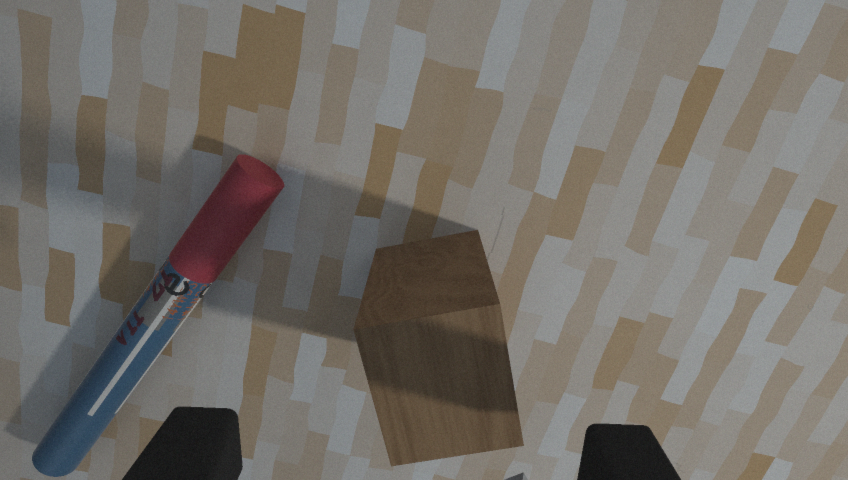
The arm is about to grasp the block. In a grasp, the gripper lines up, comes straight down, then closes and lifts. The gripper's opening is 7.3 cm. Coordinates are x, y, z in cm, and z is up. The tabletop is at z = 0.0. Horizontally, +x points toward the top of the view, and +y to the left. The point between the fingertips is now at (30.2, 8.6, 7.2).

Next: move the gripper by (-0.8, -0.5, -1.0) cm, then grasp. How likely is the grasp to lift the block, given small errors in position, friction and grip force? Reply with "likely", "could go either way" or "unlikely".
unlikely

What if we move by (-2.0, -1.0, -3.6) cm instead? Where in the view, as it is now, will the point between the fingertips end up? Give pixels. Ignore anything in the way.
(449, 415)

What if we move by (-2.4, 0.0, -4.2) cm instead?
(416, 413)

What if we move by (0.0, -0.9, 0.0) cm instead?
(453, 447)
